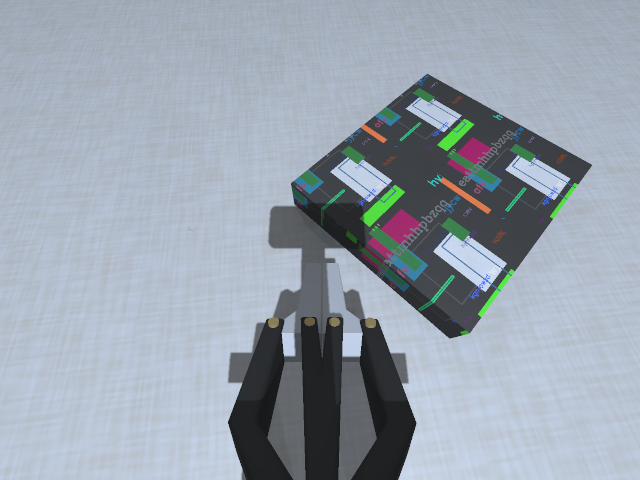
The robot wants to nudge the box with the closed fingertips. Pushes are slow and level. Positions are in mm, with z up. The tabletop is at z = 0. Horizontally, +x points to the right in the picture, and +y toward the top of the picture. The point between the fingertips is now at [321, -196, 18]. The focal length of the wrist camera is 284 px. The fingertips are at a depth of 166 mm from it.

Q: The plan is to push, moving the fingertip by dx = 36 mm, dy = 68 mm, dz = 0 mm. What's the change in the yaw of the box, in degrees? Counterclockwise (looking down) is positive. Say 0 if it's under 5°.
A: -17
